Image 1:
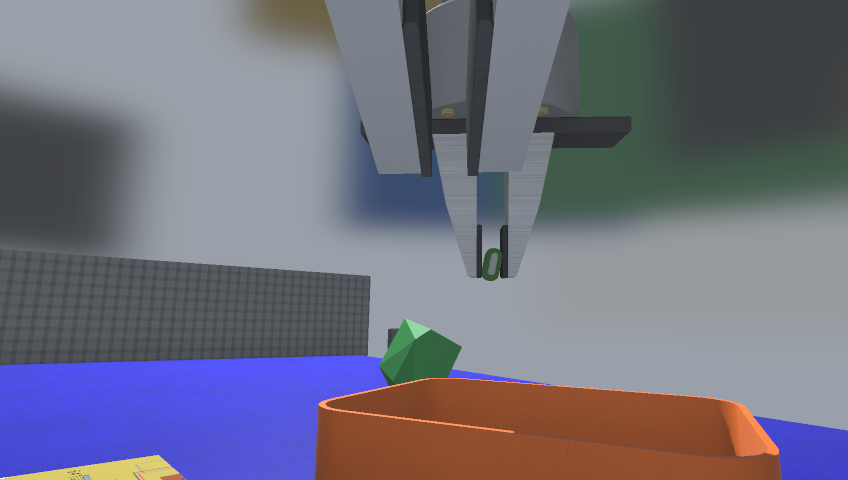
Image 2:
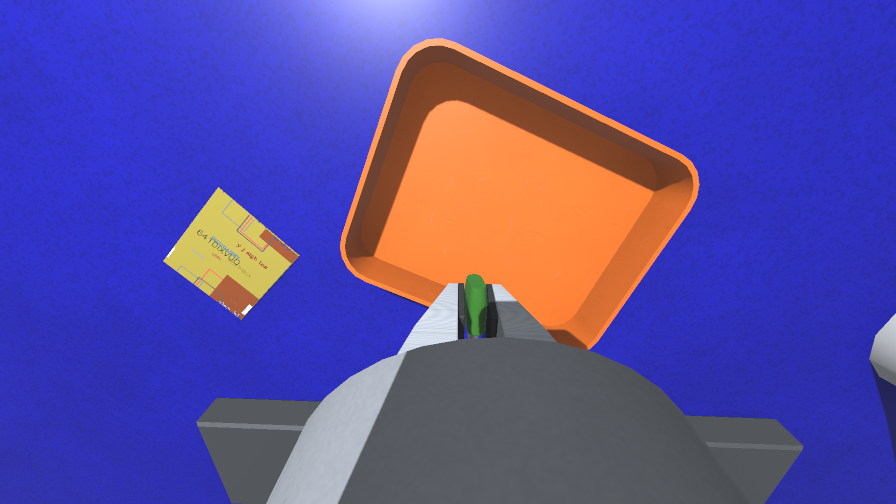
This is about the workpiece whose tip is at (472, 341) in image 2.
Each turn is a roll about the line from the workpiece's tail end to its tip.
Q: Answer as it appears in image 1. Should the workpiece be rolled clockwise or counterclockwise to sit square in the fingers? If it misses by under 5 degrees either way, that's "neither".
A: counterclockwise

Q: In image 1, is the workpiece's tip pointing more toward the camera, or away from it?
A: toward

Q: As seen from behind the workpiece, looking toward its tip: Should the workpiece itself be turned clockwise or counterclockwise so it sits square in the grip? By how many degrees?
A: clockwise, 11 degrees

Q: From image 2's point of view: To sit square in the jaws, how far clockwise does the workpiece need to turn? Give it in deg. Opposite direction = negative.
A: 11
